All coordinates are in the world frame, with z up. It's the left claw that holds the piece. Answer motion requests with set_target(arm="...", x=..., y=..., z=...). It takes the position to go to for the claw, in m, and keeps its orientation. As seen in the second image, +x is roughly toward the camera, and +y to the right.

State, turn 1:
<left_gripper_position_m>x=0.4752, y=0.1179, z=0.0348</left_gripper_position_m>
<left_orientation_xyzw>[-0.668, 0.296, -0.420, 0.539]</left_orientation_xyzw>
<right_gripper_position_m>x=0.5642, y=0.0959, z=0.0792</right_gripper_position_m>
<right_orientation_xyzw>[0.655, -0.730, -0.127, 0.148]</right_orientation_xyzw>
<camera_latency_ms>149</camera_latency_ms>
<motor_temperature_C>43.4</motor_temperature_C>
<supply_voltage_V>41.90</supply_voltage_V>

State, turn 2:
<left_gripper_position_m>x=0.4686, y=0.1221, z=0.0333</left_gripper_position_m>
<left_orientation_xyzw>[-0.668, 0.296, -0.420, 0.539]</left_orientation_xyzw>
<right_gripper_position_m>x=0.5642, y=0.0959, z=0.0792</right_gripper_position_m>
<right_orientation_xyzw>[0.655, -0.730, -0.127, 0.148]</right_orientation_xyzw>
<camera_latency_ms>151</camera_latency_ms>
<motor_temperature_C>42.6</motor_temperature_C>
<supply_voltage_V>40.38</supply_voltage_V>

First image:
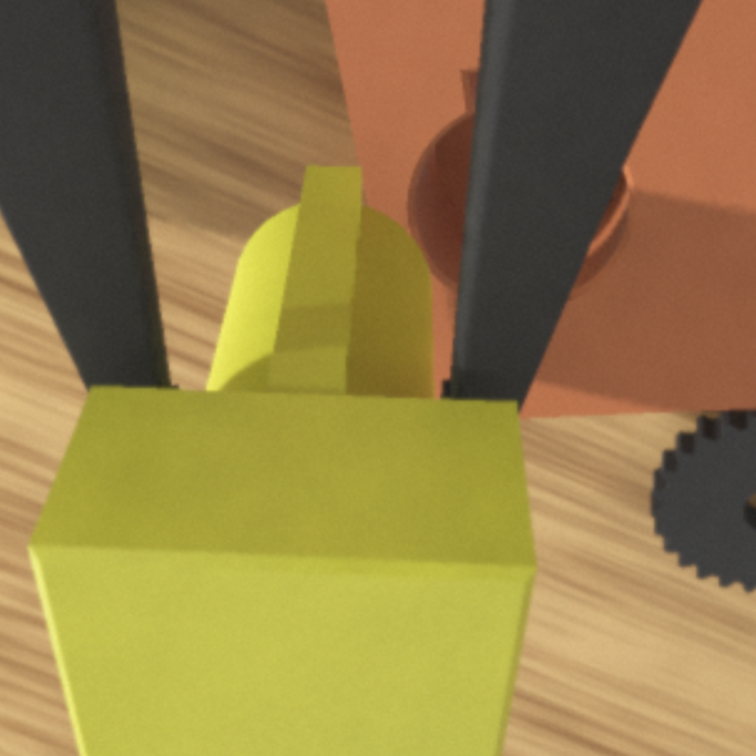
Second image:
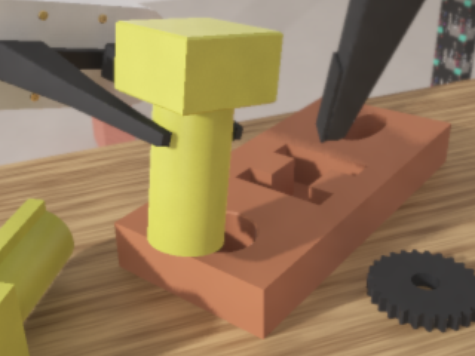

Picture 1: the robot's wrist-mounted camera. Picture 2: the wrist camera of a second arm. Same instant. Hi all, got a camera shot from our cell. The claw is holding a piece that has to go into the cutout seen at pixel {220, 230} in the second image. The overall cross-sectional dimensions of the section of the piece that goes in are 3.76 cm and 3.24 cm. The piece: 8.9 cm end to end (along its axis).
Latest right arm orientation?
[0.655, -0.730, -0.127, 0.148]
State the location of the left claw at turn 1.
x=0.4752, y=0.1179, z=0.0348
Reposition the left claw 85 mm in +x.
set_target(arm="left", x=0.5536, y=0.1221, z=0.0333)
